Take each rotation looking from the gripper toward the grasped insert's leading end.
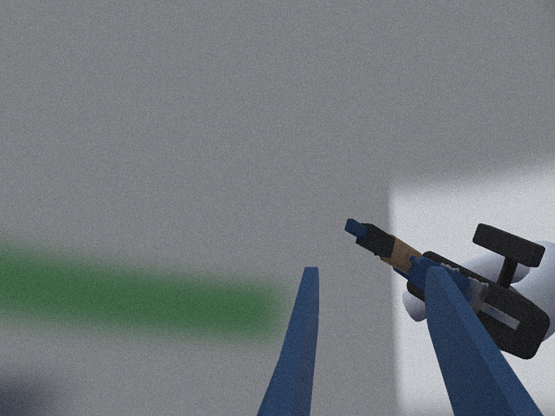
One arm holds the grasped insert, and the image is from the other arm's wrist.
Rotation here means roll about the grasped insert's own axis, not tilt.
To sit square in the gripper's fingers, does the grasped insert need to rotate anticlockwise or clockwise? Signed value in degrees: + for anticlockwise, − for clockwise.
18
